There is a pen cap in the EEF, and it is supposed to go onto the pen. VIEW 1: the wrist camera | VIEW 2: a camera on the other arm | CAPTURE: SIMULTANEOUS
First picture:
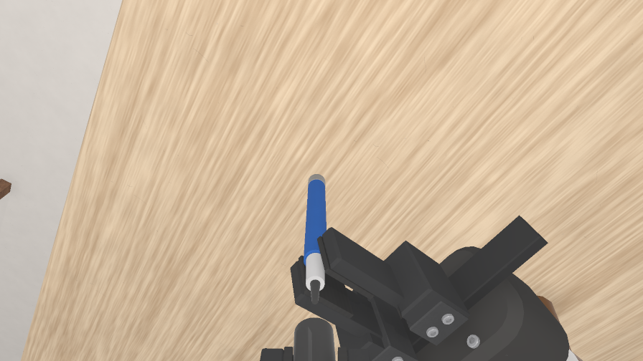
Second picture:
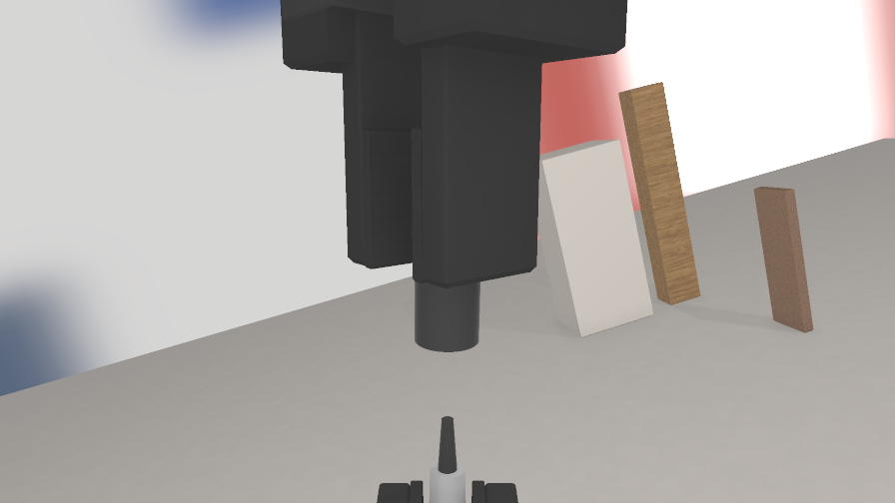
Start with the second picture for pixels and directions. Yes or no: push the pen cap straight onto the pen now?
Yes. It's lined up and straight, so guide it straight on.
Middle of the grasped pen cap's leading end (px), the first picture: (313, 332)
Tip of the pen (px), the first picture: (314, 301)
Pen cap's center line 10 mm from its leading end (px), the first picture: (314, 358)
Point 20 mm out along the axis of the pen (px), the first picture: (314, 345)
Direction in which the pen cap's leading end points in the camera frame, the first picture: [-0.03, -0.36, 0.93]
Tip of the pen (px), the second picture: (447, 418)
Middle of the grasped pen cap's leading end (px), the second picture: (446, 341)
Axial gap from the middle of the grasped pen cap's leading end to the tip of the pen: 14.7 mm
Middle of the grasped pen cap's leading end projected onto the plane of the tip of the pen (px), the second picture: (446, 418)
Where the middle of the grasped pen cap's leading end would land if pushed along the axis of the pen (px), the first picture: (314, 301)
